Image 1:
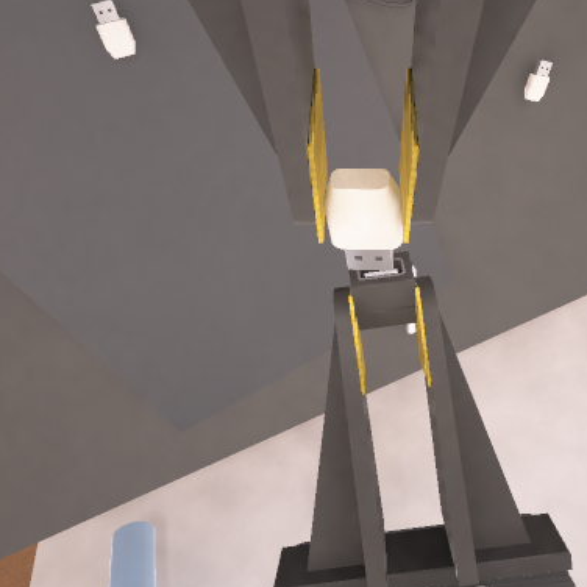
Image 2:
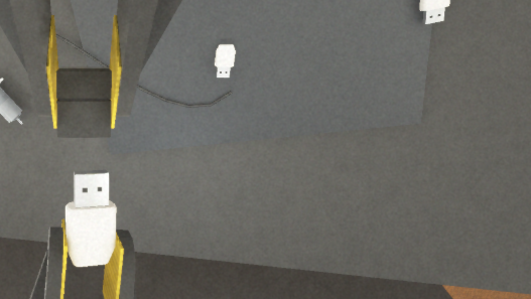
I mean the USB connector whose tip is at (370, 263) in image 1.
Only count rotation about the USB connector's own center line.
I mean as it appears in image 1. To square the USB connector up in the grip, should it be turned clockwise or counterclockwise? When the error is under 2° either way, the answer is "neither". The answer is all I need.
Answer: counterclockwise
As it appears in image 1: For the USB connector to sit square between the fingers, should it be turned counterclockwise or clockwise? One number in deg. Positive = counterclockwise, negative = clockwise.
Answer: +5
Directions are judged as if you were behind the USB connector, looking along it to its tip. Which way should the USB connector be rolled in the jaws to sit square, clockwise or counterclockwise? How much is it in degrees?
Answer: counterclockwise, 5°
